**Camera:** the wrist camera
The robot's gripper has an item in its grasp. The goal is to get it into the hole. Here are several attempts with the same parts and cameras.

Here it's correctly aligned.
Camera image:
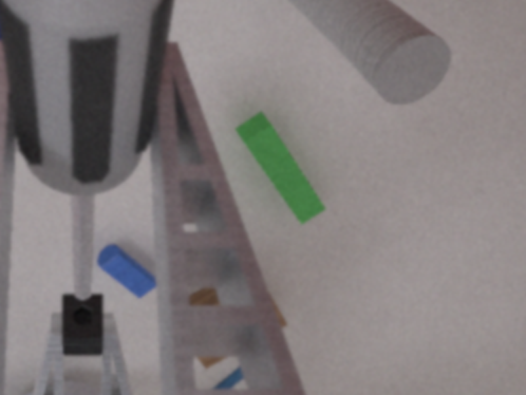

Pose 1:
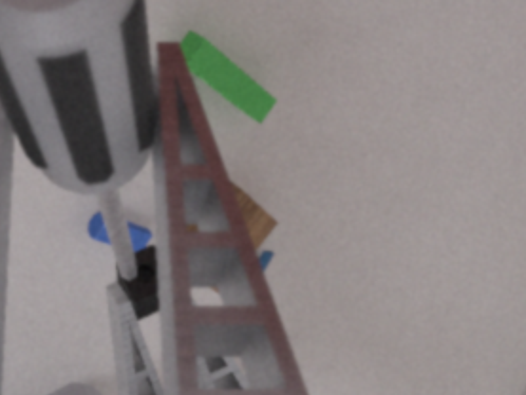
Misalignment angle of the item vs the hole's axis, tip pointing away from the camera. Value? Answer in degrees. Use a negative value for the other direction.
1.8

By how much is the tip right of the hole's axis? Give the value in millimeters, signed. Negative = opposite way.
-4.3

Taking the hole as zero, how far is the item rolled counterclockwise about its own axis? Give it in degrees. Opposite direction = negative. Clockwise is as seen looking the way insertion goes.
-22.8
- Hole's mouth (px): (144,272)
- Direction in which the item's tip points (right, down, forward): [0.10, 0.45, 0.89]
